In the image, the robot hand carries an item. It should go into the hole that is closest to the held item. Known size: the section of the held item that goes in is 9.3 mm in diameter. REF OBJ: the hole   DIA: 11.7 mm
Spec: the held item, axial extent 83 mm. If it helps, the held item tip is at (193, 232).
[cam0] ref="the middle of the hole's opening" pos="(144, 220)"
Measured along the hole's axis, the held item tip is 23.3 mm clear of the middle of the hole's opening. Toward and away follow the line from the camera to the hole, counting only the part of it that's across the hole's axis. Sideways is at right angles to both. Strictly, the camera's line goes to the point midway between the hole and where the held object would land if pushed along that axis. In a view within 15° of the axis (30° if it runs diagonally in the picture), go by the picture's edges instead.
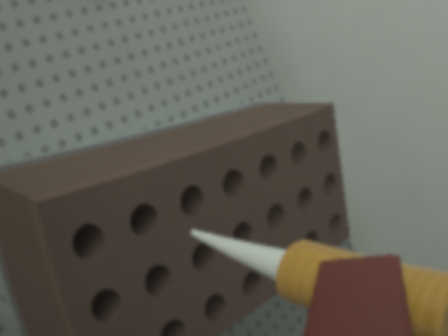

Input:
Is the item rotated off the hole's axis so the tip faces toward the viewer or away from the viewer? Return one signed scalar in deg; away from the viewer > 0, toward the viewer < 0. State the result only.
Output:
+5
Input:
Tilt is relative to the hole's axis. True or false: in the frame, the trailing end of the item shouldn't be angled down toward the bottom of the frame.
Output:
True
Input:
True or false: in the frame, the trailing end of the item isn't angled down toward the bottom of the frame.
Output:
False
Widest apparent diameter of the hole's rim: 35 px
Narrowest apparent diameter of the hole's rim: 28 px
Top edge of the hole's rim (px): (148, 203)
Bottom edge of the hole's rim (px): (140, 237)
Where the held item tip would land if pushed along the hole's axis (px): (145, 219)
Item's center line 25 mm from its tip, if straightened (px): (258, 247)
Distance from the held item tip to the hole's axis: 0.0 cm
